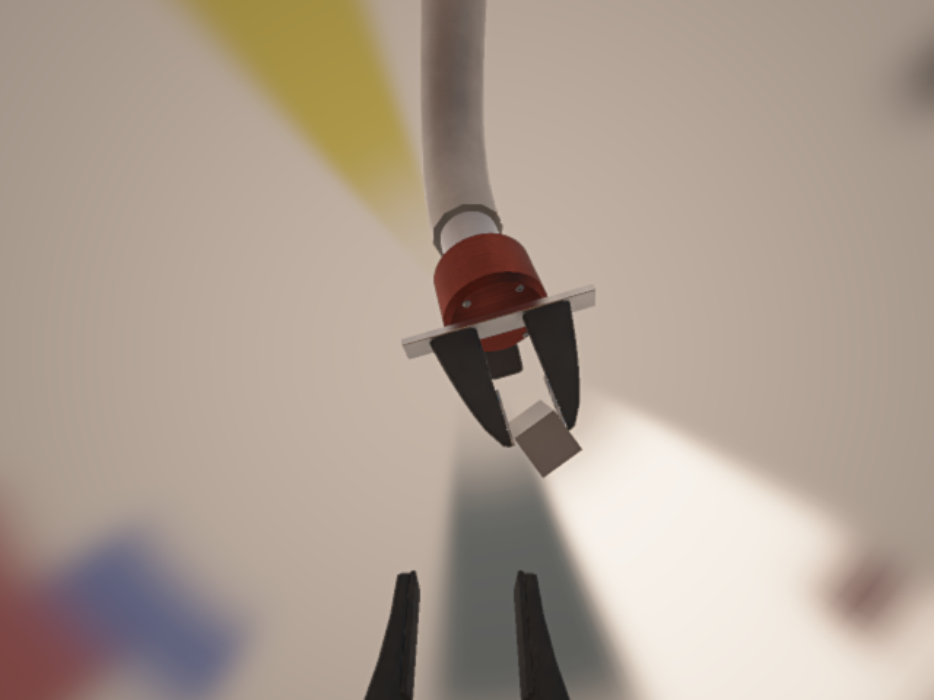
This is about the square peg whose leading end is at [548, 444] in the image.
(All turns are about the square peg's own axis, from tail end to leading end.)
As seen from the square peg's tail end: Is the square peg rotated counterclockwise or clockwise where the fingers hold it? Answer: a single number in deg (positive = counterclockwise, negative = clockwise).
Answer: -20
